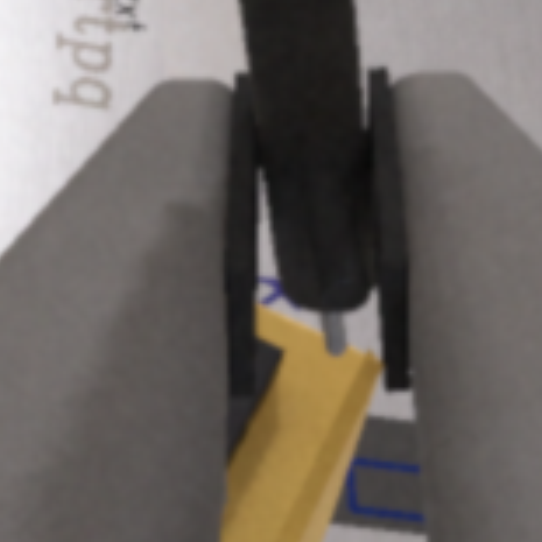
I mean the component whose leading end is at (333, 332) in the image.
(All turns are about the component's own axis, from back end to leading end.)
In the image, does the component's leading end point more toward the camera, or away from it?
away
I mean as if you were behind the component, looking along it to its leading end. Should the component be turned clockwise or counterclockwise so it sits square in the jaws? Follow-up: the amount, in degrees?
8 deg clockwise
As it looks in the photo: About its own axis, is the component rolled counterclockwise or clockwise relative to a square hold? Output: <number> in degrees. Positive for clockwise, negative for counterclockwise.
-8
